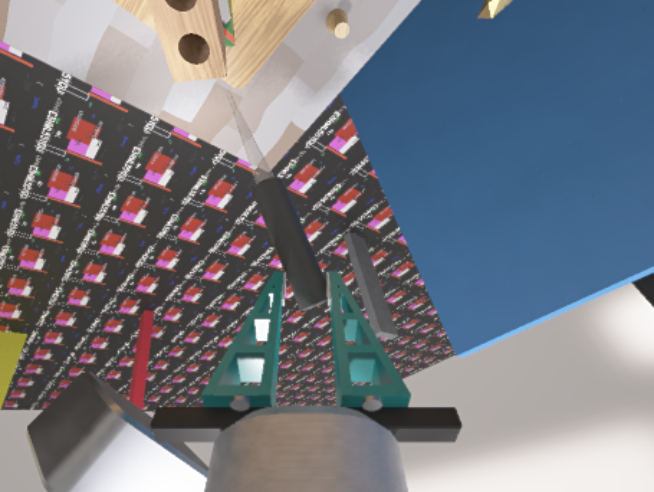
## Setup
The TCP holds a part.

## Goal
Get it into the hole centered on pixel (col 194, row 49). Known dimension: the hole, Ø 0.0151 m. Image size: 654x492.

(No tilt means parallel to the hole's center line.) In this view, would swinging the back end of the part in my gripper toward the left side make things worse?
No

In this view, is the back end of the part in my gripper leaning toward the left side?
No

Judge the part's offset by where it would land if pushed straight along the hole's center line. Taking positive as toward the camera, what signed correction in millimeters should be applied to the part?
+8.2 mm

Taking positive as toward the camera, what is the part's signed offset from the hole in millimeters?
-8.2 mm

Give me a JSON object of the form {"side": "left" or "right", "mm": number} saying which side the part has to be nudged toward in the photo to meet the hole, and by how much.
{"side": "left", "mm": 16.3}

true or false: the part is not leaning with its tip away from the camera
true

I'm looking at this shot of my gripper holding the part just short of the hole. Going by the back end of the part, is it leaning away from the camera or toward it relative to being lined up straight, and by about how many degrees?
Away from the camera, 26°
